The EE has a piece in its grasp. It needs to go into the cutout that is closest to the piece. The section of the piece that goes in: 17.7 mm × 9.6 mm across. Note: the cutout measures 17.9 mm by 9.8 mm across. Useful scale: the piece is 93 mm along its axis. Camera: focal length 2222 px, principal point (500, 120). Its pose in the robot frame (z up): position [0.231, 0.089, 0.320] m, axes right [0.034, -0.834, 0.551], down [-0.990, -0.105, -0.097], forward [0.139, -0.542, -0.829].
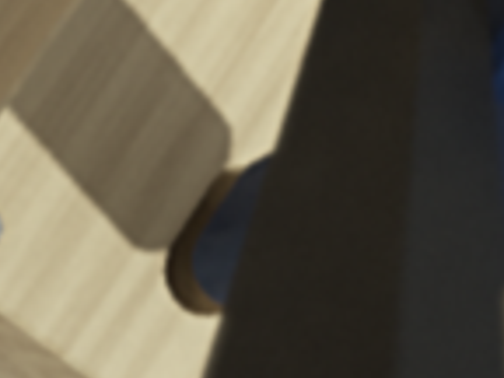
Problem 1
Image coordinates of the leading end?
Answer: (258, 230)

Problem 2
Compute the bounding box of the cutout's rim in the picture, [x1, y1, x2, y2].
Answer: [163, 163, 285, 317]

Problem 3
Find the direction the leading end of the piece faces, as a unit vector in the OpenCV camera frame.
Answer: [-0.42, 0.18, 0.89]

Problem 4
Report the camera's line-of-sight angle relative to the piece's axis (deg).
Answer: 20°

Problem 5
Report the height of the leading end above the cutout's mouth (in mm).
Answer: 8.7 mm

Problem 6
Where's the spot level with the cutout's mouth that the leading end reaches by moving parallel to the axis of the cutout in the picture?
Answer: (220, 235)

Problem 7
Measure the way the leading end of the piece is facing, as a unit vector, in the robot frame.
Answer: [-0.07, -0.15, -0.99]

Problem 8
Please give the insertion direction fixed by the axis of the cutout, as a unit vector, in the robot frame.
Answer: [0.00, 0.00, -1.00]

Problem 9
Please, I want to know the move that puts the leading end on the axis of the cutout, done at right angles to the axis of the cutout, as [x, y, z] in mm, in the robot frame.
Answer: [-0.5, -0.6, 0.0]

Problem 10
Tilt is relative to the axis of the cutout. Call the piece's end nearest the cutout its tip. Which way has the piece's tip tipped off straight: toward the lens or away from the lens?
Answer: Away from the lens, by 8°.

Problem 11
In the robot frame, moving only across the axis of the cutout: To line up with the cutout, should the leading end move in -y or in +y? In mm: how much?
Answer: -y, 0.6 mm

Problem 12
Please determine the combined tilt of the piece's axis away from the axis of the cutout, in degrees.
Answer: 10°
